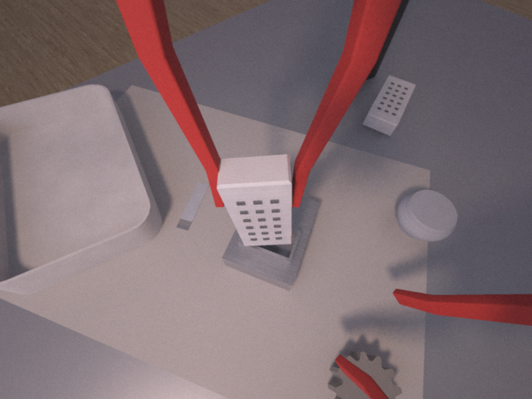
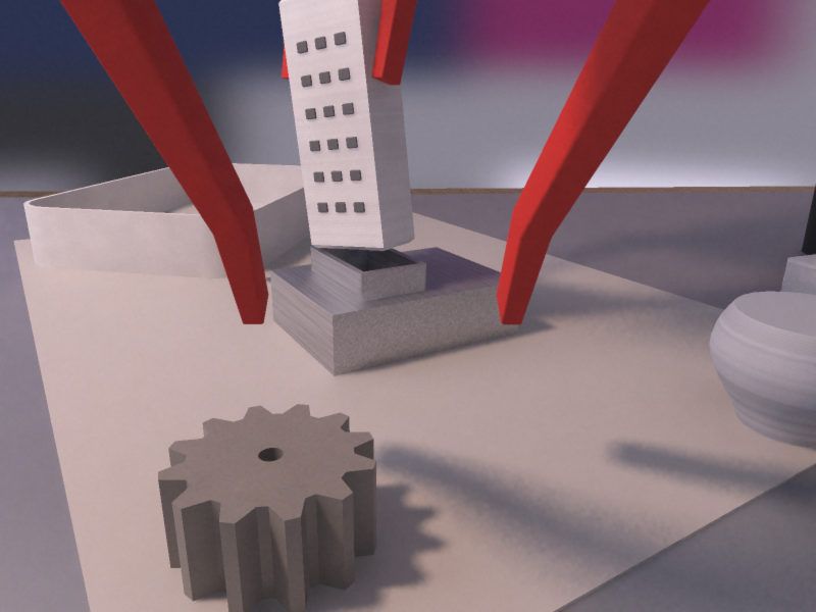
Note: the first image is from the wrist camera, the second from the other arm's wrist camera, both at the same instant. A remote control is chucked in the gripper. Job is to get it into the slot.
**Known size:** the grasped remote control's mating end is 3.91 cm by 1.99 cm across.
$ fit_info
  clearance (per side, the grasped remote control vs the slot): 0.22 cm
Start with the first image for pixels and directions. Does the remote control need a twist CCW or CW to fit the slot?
It needs a 22° twist CW.
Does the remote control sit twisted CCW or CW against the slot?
It sits twisted 22° CCW.
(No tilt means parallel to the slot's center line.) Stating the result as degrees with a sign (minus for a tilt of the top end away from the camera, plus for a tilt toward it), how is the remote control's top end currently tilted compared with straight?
+2°
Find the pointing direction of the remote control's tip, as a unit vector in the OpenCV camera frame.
[0.08, 0.48, 0.87]
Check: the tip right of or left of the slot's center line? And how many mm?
Left, 1.9 mm
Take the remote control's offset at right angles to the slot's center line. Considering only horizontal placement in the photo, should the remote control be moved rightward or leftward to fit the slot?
It should be moved rightward.
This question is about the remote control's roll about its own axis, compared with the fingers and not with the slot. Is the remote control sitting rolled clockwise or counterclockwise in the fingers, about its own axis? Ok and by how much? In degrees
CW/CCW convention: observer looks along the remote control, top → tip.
0 degrees
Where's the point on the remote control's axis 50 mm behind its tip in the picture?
[262, 208]
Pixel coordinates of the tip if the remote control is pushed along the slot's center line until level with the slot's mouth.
[267, 236]
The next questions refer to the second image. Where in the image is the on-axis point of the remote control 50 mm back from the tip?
[348, 118]
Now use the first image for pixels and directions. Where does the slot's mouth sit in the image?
[269, 236]
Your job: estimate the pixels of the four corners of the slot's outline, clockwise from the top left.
[251, 216], [297, 233], [288, 258], [241, 239]
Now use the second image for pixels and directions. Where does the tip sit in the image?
[362, 245]
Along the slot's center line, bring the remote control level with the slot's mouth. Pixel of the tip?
[362, 253]
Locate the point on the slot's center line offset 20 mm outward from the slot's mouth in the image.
[365, 206]
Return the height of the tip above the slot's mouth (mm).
3.7 mm
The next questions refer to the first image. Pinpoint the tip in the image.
[267, 234]
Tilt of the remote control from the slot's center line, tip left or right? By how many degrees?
Right, 7 degrees
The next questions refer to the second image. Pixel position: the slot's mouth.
[365, 254]
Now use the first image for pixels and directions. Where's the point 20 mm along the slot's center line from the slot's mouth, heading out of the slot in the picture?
[271, 227]
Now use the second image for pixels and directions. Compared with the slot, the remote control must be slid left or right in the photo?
Right
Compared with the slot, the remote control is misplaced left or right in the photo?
Left
